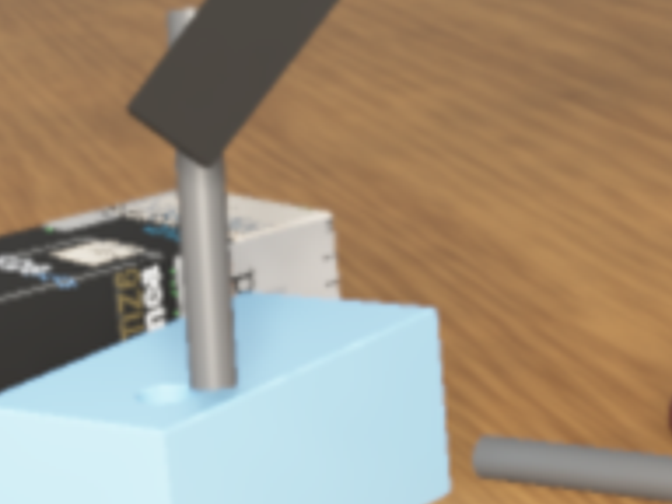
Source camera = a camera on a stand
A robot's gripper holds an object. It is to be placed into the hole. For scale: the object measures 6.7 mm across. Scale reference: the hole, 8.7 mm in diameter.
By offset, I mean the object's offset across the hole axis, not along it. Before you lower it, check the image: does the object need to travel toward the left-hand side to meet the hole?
Yes
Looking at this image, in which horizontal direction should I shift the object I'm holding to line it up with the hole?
To the left.
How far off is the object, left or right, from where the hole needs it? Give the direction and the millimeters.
6.4 mm right
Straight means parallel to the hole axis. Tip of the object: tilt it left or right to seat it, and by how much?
Right by 2°
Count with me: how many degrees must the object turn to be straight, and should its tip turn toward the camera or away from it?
12 degrees, away from the camera.
